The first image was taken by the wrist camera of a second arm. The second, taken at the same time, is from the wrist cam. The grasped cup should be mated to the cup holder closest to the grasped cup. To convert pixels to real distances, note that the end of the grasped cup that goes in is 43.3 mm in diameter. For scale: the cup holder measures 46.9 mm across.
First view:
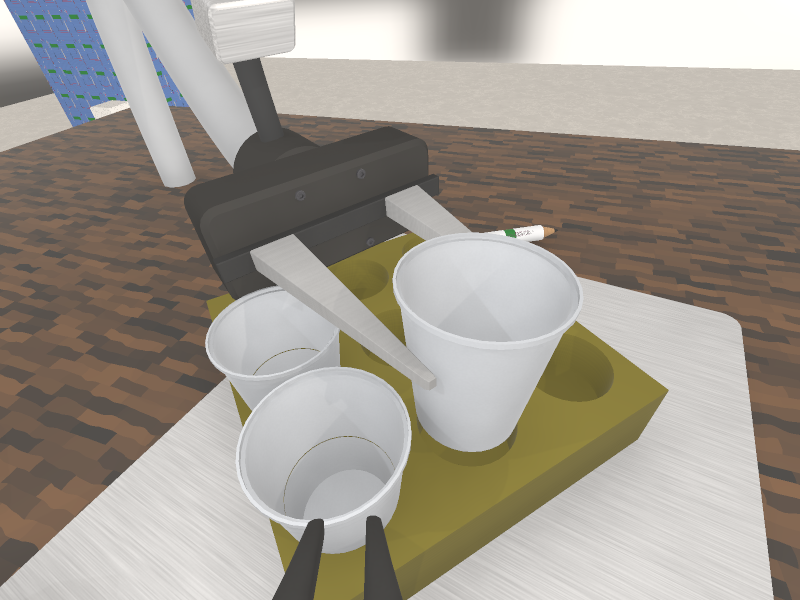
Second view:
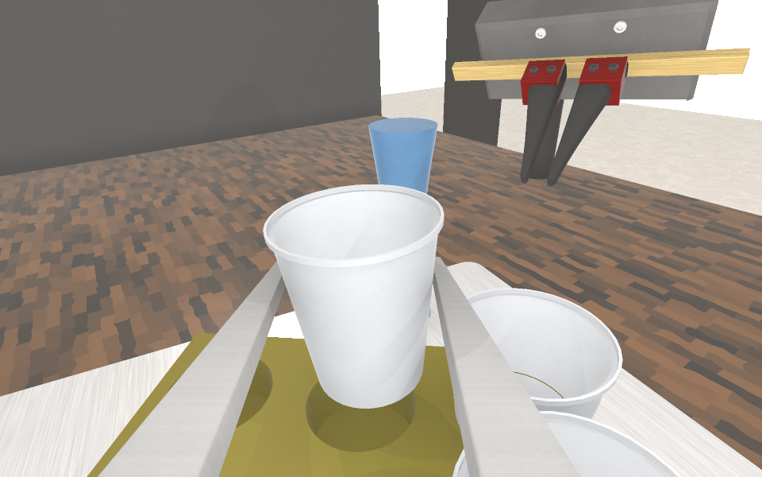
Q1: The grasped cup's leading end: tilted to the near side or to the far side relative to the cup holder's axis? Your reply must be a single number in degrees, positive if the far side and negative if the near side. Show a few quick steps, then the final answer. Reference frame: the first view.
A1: If it were straight, the grasped cup would be seen about 35° from end-on
It's seen about 37° from end-on
Its back end leans 37 - 35 = 2° to the far side, so its leading end points to the near side
Answer: -2

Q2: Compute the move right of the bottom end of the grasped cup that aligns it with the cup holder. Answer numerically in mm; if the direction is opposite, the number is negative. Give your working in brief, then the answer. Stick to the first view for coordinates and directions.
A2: Leading end at (465, 405), cup holder at (466, 418)
Gap along the axis ≈ 17.6 mm
Pushed straight in, it lands at (463, 428)
Its miss has a component of 2.1 px left
Scale that way ≈ 2.19 px/mm
Offset = 2.1 / 2.19 = 1.0 mm
Answer: 1.0

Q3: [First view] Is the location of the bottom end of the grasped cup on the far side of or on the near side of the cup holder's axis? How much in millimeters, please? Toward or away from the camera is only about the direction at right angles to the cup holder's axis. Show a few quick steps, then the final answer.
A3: The first view: leading end at (465, 405), cup holder at (466, 418)
The second view: leading end at (370, 365), cup holder at (361, 401)
Let g be the gap along the axis, d the offset away from the first view's camera, and s the offset to the right in the first view
s ≈ -1.0 mm
In the first view it looks 5.2 mm out along the axis: 0.55 g + 0.83 d = 5.2
In the second view it looks 13.6 mm out along the axis: 0.67 g - 0.44 d + 0.6 s = 13.6
Solving: g = 17.6 mm, d = -5.4 mm
Answer: 5.4 mm to the near side

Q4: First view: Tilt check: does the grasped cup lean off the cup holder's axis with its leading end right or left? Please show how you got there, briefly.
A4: Leading end at (465, 405)
50 mm back along its center line: (478, 319)
If it were straight, that would be at (474, 321)
The difference has a component of 3.9 px right
At about 2.89 px/mm, that's 3.9 / 2.89 = 1.3 mm
Its back end leans asin(1.3 / 50) = 1° that way, so its leading end points left
Answer: Left
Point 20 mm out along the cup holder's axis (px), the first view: (469, 392)
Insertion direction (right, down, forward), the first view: [0.04, 0.76, 0.65]
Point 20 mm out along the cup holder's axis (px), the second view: (358, 366)
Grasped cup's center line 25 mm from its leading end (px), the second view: (365, 316)
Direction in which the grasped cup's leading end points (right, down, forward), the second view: [0.07, 0.89, 0.46]
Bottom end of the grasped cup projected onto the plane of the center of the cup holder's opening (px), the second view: (372, 396)

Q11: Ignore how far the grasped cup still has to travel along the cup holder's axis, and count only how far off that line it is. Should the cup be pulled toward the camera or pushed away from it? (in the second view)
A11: pulled

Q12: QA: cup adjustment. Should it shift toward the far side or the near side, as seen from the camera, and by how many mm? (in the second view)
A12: Near side, 2.5 mm
